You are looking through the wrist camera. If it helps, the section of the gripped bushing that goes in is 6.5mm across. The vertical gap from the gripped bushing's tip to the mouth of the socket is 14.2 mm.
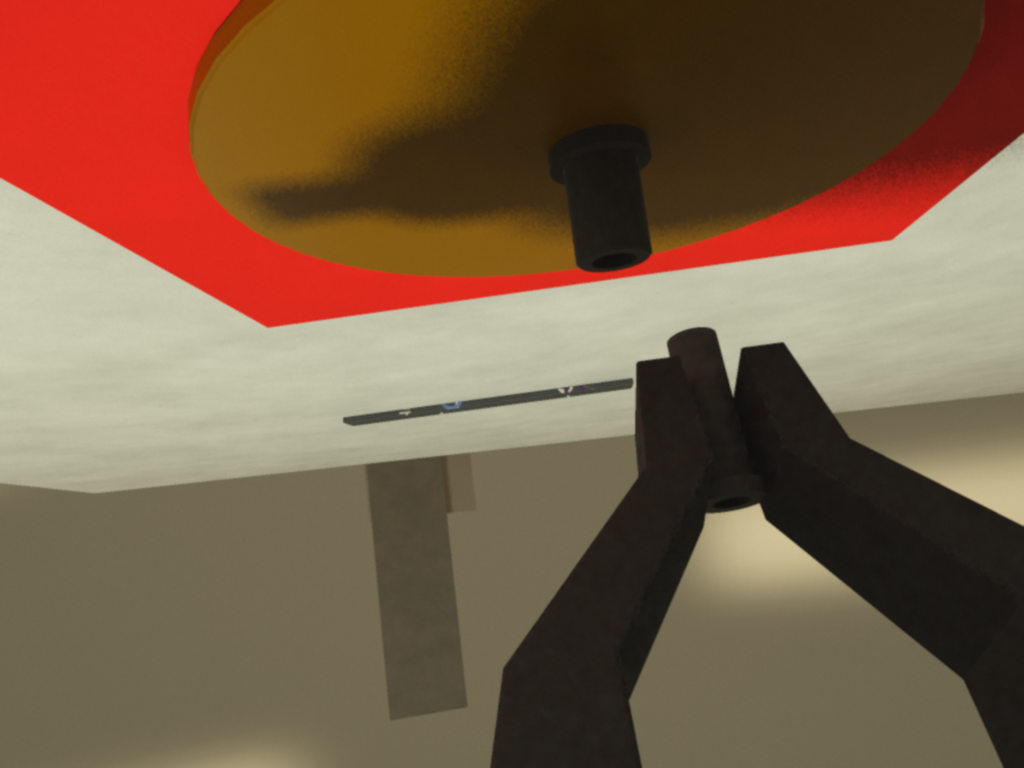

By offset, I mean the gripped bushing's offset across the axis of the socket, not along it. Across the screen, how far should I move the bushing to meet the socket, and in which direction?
9 mm to the left
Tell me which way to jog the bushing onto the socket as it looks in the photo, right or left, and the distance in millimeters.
Left, 9 millimeters
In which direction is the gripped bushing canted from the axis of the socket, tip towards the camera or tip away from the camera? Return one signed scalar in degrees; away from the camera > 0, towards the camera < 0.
15
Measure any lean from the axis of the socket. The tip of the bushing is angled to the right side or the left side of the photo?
It is angled to the left side.
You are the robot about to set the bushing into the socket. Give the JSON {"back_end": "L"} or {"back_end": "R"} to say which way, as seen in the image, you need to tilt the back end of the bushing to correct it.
{"back_end": "L"}
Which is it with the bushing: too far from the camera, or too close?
Too close to the camera, 6 mm.
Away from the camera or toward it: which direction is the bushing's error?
Toward the camera.
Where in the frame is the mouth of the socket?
(614, 261)
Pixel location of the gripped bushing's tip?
(691, 339)
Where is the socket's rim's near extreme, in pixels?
(612, 254)
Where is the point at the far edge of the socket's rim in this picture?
(616, 267)
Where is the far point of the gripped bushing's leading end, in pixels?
(692, 349)
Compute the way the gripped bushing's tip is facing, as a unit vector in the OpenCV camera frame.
[-0.12, -0.90, 0.42]
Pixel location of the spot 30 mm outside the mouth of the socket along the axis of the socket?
(645, 468)
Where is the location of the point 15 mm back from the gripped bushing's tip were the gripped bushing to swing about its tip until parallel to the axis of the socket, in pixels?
(710, 453)
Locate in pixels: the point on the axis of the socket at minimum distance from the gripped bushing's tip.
(628, 357)
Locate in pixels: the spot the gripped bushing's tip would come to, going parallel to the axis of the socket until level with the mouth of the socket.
(674, 236)
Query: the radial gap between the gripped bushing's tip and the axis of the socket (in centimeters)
1.1 cm
